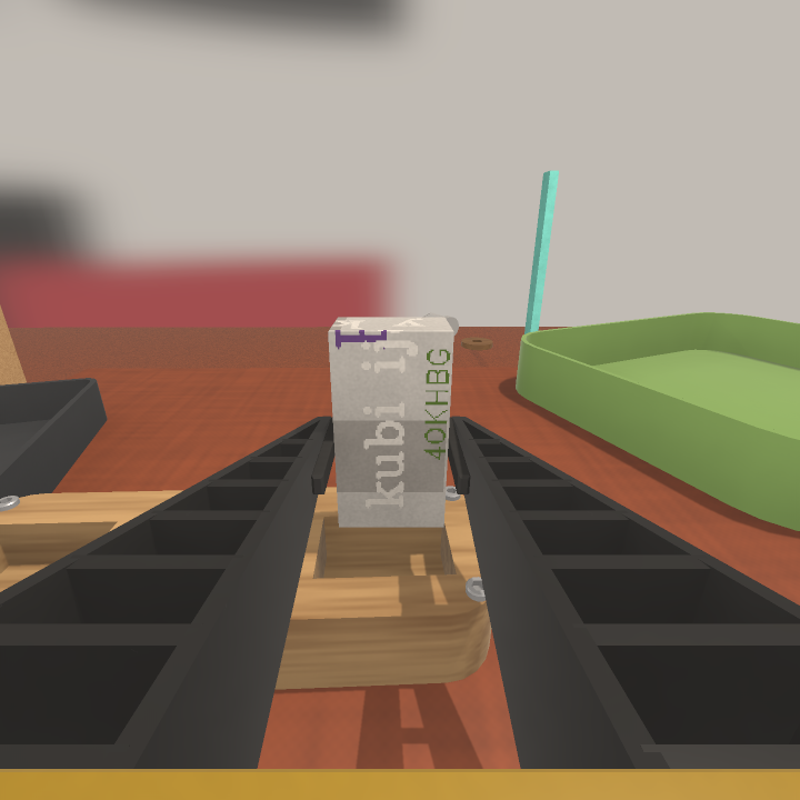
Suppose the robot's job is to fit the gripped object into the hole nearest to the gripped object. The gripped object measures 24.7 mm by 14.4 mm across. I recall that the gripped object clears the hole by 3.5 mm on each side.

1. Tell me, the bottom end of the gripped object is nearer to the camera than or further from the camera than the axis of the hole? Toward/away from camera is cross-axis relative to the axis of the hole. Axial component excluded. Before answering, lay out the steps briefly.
Tip at (391, 509), hole at (384, 542)
Gap along the axis ≈ 5.8 mm
Pushed straight in, it lands at (391, 528)
Its miss has a component of 14.5 px further from the camera
Scale that way ≈ 2.71 px/mm
Offset = 14.5 / 2.71 = 5.4 mm
Answer: further
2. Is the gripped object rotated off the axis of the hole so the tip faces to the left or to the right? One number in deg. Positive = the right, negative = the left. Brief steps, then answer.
Tip at (391, 509)
30 mm back along its center line: (391, 398)
If it were straight, that would be at (391, 399)
The difference has a component of 0.0 px to the right
At about 4.44 px/mm, that's 0.0 / 4.44 = 0.0 mm
Its tail end leans asin(0.0 / 30) = 0° that way
Answer: 0
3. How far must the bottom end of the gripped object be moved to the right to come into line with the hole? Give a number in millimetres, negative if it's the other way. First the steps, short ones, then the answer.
Tip at (391, 509), hole at (384, 542)
Gap along the axis ≈ 5.8 mm
Pushed straight in, it lands at (391, 528)
Its miss has a component of 7.4 px to the right
Scale that way ≈ 4.0 px/mm
Offset = 7.4 / 4.0 = 1.8 mm
Answer: -1.8
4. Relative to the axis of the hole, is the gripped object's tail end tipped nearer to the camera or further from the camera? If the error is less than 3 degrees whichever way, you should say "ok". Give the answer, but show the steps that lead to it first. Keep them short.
If it were straight, the gripped object would be seen about 53° from end-on
It's seen about 54° from end-on
Its tail end leans 54 - 53 = 1° further from the camera, so its tip points nearer to the camera
Answer: ok
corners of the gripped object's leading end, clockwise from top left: (345, 493), (437, 493), (443, 528), (338, 528)
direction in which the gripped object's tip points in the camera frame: [0.00, 0.93, 0.36]
